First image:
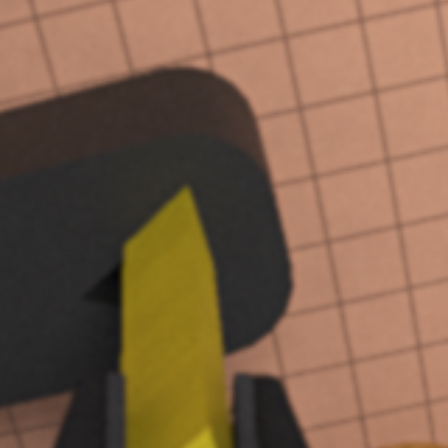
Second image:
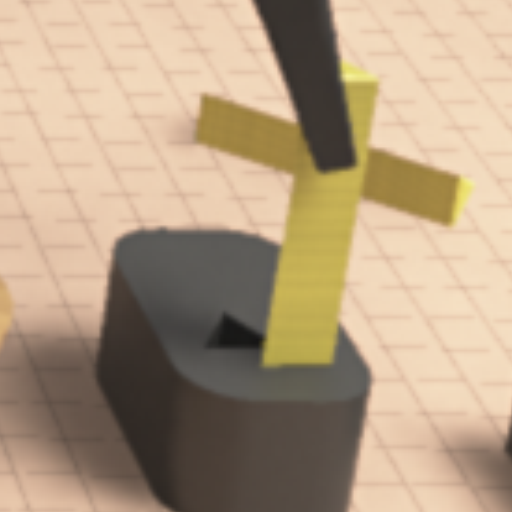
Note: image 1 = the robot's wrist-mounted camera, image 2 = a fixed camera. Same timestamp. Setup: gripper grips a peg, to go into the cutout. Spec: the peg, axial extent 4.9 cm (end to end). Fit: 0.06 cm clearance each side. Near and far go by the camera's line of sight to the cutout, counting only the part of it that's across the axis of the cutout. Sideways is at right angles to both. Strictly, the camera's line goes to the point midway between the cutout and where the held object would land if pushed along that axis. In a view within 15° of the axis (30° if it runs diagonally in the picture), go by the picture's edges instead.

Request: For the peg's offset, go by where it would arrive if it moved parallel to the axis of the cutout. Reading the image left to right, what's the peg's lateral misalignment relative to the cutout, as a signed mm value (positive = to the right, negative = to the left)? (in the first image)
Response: +4.5 mm
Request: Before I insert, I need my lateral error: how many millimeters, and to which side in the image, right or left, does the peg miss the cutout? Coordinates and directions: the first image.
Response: 4.5 mm, right
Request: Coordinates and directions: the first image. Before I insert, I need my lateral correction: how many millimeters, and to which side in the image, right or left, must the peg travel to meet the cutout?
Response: 4.5 mm, left
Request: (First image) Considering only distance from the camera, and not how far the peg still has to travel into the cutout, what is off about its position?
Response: It is too close to the camera
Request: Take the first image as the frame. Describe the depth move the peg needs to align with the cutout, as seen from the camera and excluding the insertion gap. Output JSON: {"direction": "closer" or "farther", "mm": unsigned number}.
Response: {"direction": "farther", "mm": 7.2}
